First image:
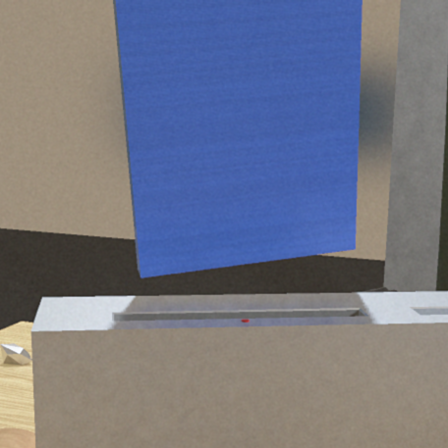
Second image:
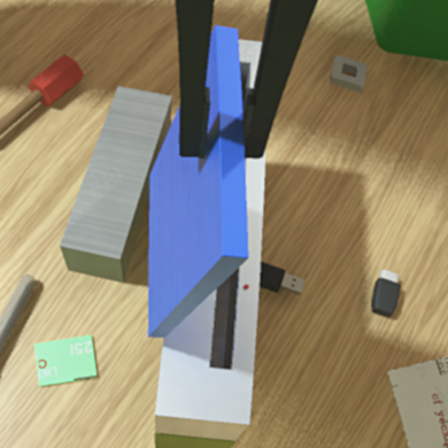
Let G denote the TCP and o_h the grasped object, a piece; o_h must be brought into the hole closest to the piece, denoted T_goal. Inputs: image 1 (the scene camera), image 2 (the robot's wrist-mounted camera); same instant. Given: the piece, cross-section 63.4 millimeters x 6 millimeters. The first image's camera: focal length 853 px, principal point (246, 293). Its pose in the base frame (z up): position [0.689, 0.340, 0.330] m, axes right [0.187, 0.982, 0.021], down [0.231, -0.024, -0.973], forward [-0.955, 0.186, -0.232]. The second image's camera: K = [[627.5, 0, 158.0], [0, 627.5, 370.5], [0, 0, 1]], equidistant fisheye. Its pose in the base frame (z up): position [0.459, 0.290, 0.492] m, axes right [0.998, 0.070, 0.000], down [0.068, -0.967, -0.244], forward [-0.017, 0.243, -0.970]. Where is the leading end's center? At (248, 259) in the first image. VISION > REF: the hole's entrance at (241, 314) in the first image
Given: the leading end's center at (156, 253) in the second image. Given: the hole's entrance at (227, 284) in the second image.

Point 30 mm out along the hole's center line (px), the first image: (243, 198)
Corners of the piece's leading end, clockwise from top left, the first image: (137, 270), (348, 242), (355, 249), (141, 278)
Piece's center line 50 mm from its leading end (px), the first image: (243, 85)
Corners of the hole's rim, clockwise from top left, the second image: (223, 208), (242, 210), (231, 369), (209, 367)
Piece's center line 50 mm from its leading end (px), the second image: (189, 199)
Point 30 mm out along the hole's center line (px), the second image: (236, 251)
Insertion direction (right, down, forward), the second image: [0.00, 0.24, 0.97]
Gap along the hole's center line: 9.0 mm
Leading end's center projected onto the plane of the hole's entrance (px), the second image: (157, 262)
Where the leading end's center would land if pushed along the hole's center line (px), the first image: (247, 289)
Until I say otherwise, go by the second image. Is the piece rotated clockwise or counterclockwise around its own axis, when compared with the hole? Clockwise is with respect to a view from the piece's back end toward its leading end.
Counterclockwise
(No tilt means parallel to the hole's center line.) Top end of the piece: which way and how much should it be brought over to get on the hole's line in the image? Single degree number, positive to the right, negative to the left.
-12°
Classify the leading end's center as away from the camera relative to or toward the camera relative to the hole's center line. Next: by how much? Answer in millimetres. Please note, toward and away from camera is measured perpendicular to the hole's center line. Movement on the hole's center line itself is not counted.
Away, 5.2 mm
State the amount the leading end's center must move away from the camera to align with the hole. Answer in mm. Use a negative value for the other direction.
-5.2
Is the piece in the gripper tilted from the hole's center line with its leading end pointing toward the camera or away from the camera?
Away
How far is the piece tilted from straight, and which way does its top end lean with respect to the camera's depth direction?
4 degrees, top end toward the camera
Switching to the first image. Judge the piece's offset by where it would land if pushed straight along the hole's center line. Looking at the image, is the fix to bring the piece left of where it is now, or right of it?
The fix is to bring it left.
